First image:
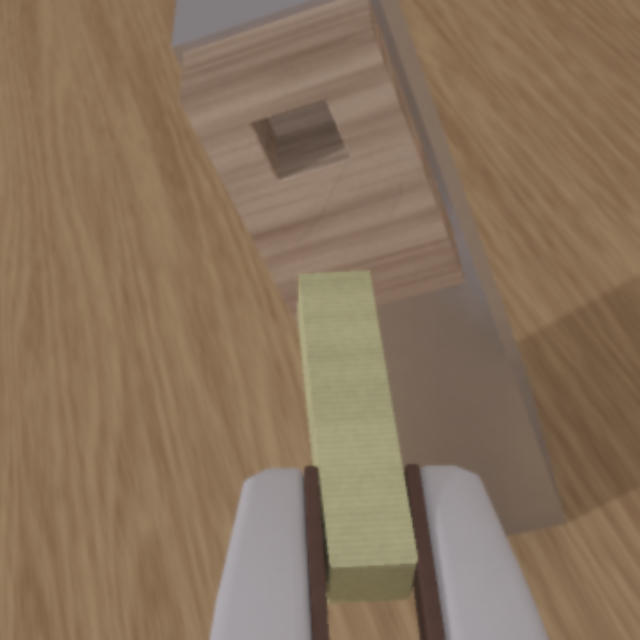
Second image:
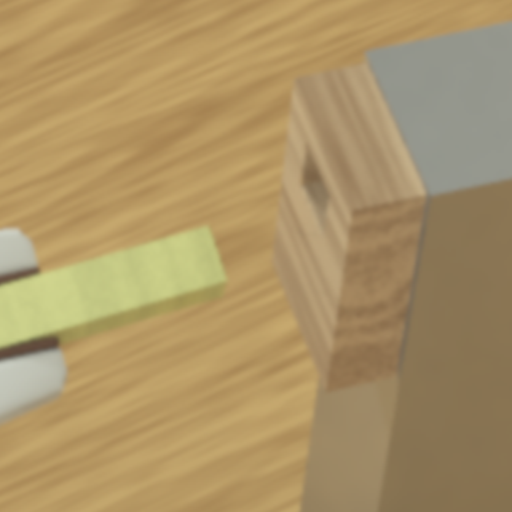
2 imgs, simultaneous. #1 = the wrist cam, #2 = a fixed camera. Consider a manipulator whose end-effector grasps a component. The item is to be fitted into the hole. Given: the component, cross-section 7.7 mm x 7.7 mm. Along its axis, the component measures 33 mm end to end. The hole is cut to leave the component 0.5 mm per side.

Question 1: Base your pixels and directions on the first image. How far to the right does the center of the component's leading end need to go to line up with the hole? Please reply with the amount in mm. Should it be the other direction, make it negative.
-2.2
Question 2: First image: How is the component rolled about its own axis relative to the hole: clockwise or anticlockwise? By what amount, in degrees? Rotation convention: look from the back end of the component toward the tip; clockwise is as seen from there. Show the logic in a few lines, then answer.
Across its tip, its midline runs from [298, 295] to [367, 291]
Matched to the hole, that would run from [300, 302] to [365, 284]
So it's rolled about 20° clockwise
Answer: Clockwise, 20°
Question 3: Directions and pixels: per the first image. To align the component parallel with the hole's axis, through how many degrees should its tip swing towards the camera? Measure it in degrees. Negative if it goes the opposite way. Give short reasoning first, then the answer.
Tip at [332, 293]
30 mm back along its center line: [367, 551]
If it were straight, that would be at [353, 534]
The difference has a component of 19.5 px further from the camera
At about 6.21 px/mm, that's 19.5 / 6.21 = 3.1 mm
Its back end leans asin(3.1 / 30) = 6° that way, so its tip points nearer to the camera
Answer: -6
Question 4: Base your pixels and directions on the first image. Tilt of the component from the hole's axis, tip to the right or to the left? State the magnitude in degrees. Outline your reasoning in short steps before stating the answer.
Tip at [332, 293]
30 mm back along its center line: [367, 551]
If it were straight, that would be at [353, 534]
The difference has a component of 12.8 px to the right
At about 11.15 px/mm, that's 12.8 / 11.15 = 1.1 mm
Its back end leans asin(1.1 / 30) = 2° that way, so its tip points to the left
Answer: Left, 2°
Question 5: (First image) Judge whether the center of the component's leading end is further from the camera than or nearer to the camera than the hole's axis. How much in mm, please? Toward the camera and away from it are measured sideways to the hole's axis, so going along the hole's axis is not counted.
Further, 12.3 mm
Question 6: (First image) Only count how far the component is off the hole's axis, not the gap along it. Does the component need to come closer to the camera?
Yes.
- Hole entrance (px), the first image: [301, 142]
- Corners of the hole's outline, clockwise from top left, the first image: [251, 124], [325, 100], [350, 159], [278, 181]
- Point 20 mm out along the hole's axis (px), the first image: [309, 265]
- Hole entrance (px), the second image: [314, 190]
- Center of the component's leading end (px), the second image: [216, 261]
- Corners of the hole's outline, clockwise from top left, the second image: [306, 142], [328, 194], [322, 237], [300, 185]
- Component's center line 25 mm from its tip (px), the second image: [32, 314]
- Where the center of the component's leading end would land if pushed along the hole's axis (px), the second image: [303, 242]
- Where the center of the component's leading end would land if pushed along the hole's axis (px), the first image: [326, 222]
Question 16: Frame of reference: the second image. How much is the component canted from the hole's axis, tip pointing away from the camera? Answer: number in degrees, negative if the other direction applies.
-5
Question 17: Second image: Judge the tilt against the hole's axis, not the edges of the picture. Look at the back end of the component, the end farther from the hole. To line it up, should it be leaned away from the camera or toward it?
Toward it
